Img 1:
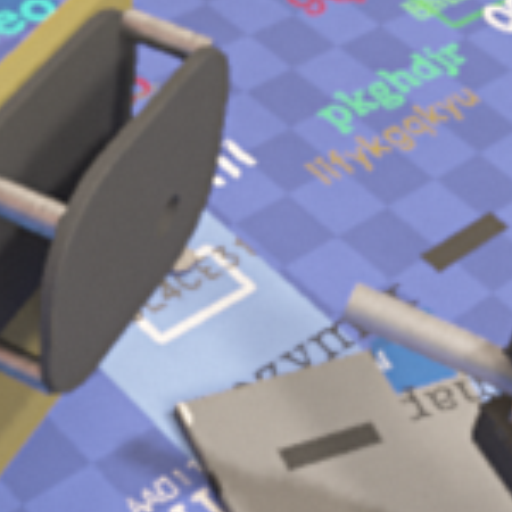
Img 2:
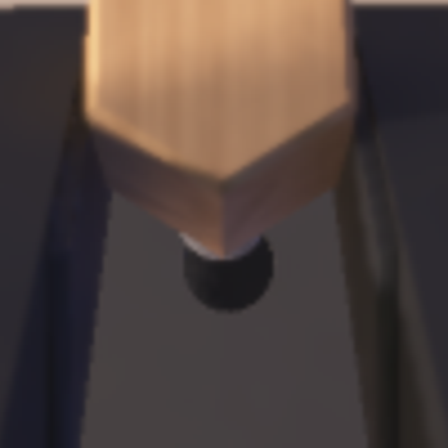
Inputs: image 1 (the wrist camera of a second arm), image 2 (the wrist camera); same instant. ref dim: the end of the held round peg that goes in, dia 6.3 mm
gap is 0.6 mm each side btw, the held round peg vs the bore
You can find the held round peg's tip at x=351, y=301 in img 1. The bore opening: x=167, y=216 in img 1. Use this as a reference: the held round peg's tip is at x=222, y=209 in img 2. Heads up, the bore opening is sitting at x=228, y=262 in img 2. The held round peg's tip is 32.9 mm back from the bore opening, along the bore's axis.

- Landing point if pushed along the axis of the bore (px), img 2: x=233, y=270
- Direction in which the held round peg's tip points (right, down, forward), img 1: [-0.87, -0.40, 0.28]
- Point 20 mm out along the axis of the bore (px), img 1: x=279, y=264
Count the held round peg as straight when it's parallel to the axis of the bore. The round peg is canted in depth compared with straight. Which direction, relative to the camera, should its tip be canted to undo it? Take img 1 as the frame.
Away from the camera
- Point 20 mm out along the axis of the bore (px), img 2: x=221, y=227
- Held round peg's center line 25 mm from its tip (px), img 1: x=497, y=366
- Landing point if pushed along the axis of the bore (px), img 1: x=165, y=220
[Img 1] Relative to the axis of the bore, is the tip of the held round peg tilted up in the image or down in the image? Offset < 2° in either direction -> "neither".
neither
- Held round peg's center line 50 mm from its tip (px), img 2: x=221, y=31
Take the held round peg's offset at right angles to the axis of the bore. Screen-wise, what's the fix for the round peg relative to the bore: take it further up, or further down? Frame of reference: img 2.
Take it further up on the screen.
